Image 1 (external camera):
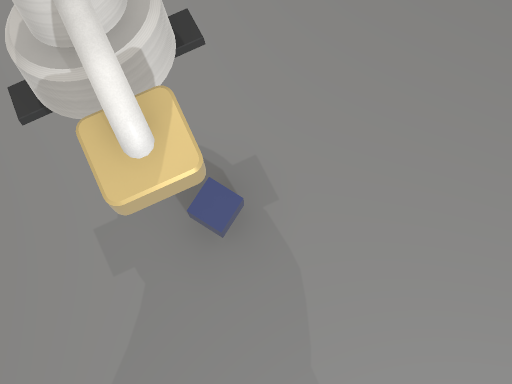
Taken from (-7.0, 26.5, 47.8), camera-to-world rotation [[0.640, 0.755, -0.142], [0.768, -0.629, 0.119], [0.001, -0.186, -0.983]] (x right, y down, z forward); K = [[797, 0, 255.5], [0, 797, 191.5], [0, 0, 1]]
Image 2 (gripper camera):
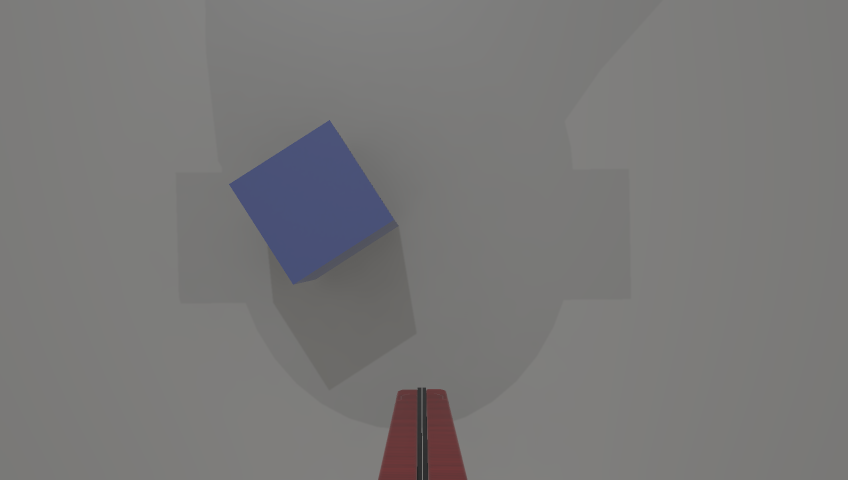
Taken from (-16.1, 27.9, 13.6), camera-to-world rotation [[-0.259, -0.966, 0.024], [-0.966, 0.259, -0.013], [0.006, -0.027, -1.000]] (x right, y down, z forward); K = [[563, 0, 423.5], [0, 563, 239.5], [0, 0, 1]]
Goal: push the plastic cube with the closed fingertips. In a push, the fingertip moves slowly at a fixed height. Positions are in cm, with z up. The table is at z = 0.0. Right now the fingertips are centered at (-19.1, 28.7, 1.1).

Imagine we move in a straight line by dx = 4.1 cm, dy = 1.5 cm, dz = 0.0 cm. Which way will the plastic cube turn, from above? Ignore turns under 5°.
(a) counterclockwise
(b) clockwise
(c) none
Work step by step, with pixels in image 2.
The push goes from (421, 397) to (307, 237).
In image 2, it goes mostly up.
The center of mass is at (321, 207).
The push's line passes left of the center of mass.
Pushing up, left of the center of mass, turns it clockwise.
Answer: b
